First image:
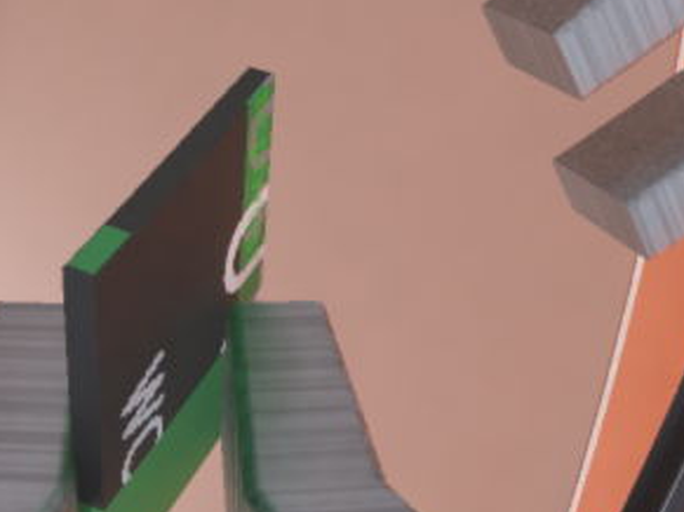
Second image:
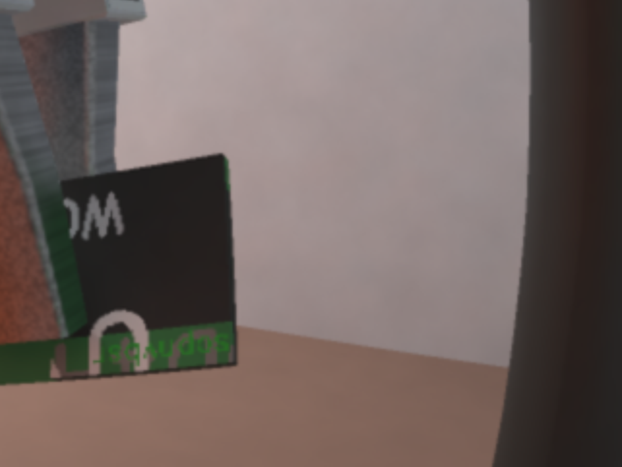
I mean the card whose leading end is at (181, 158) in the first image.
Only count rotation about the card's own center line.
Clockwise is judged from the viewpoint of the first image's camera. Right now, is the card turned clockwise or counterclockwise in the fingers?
clockwise
